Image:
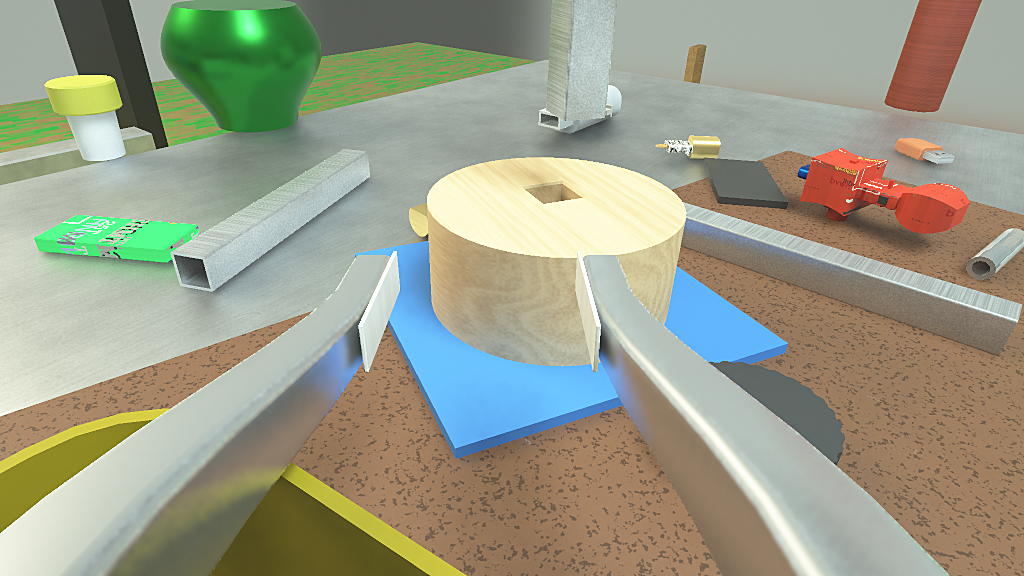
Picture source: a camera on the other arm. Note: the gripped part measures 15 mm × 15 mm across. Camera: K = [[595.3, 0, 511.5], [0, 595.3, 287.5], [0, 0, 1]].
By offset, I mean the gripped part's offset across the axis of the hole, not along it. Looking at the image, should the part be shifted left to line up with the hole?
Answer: Yes
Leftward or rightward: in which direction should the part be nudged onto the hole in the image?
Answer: Leftward
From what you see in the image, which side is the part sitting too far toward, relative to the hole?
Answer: The right
